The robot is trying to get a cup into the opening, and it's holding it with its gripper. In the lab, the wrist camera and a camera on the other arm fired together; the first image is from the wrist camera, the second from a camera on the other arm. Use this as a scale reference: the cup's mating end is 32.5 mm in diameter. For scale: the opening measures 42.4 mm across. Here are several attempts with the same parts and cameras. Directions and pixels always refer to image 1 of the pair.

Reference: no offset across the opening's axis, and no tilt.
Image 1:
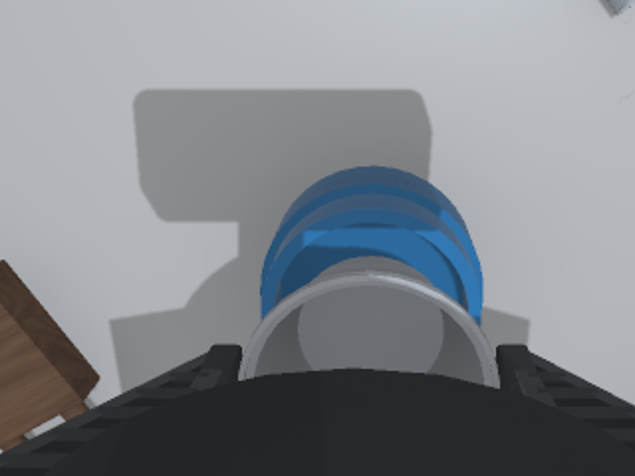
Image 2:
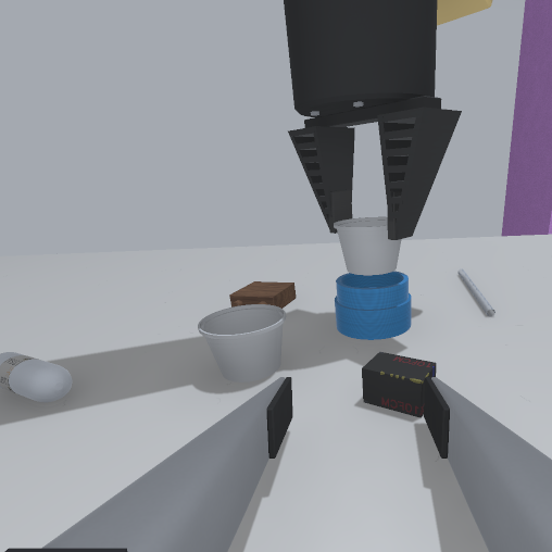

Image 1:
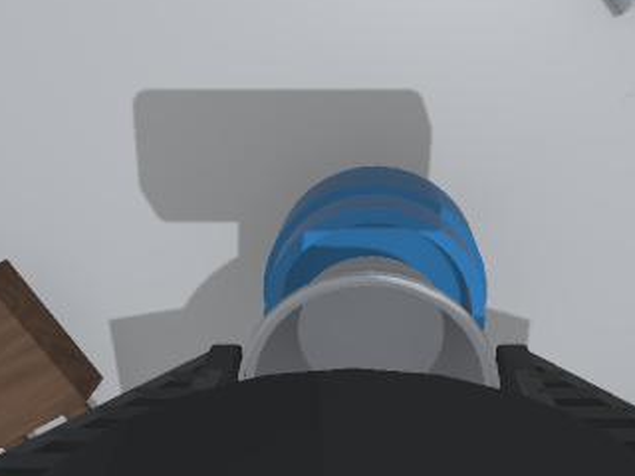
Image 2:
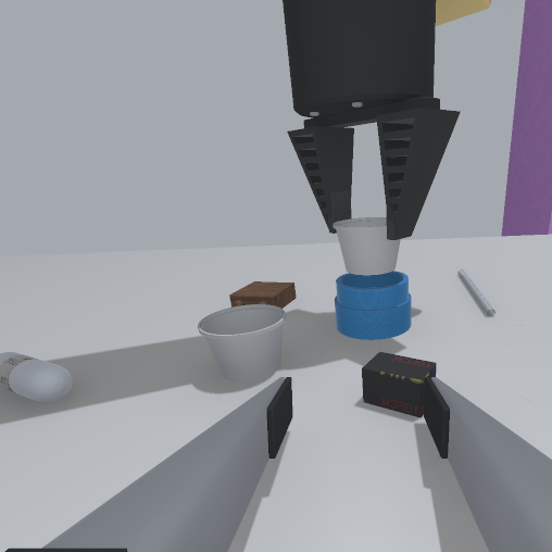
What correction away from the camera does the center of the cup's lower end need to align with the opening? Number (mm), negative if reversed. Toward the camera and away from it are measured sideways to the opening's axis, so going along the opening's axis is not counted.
0.0
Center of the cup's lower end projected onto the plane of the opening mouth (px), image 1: (371, 318)

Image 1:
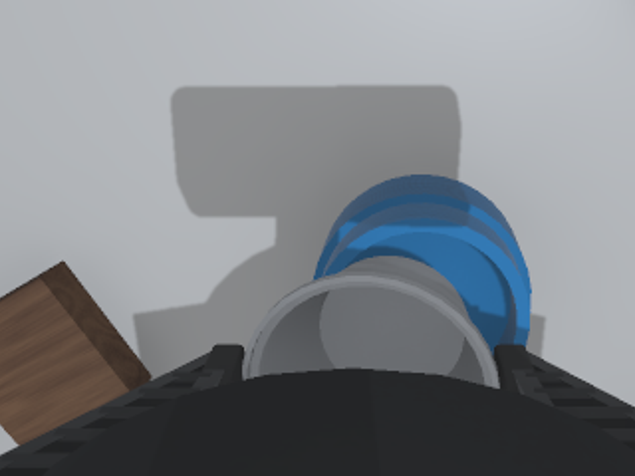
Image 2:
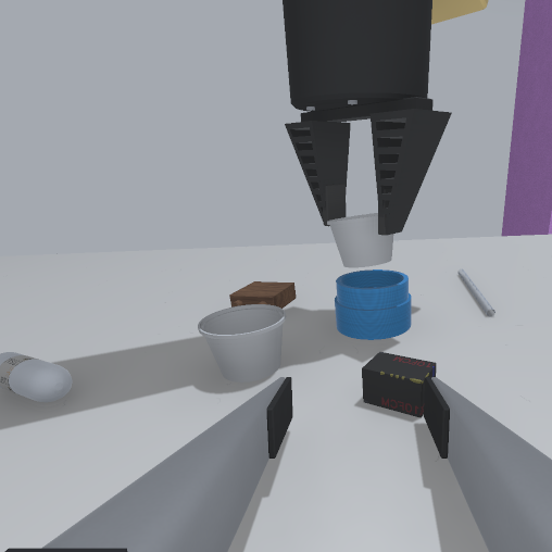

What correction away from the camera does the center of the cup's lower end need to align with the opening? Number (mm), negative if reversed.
+2.7
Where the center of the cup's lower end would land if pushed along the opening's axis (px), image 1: (393, 312)

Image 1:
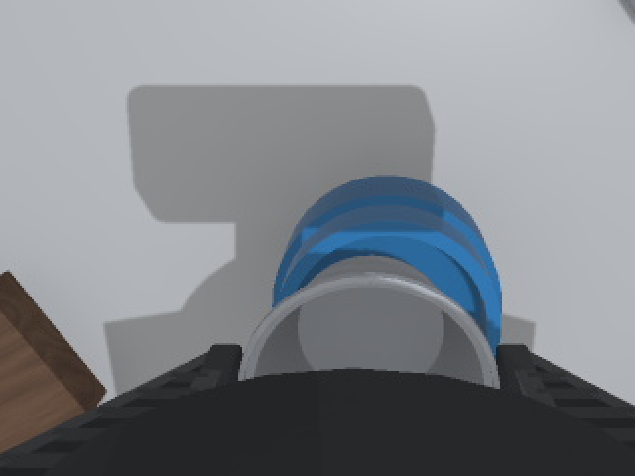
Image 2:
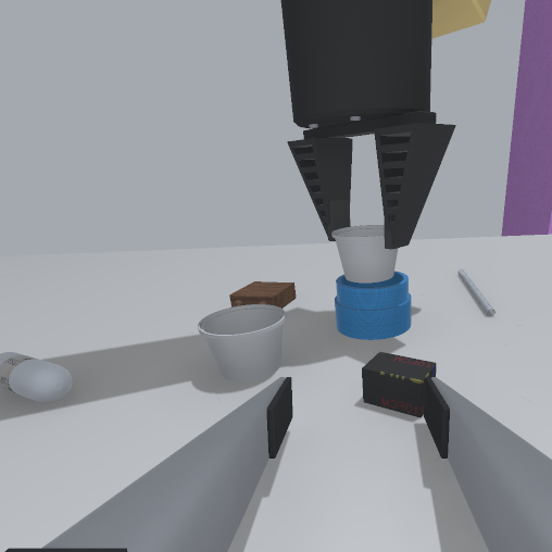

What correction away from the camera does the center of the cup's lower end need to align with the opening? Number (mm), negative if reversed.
+1.2
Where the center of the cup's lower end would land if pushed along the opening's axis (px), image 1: (370, 327)

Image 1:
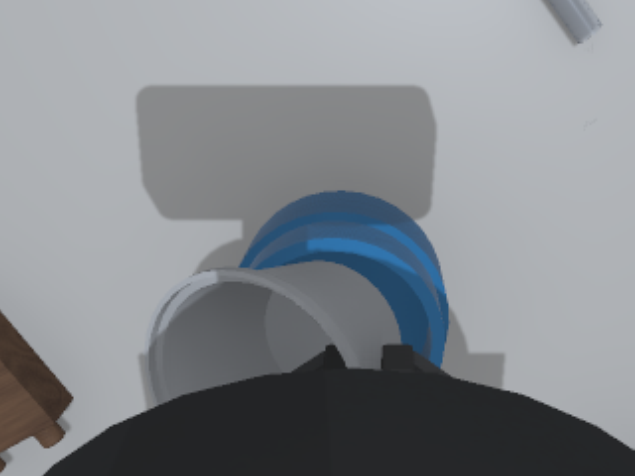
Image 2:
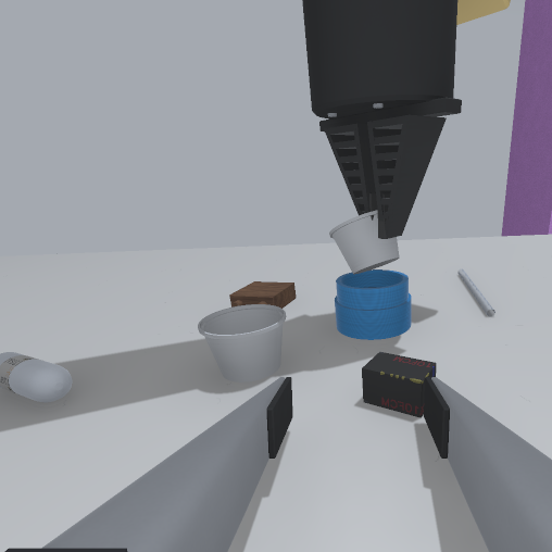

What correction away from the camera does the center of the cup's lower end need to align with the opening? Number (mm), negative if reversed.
+5.0
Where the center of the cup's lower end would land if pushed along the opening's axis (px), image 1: (332, 322)
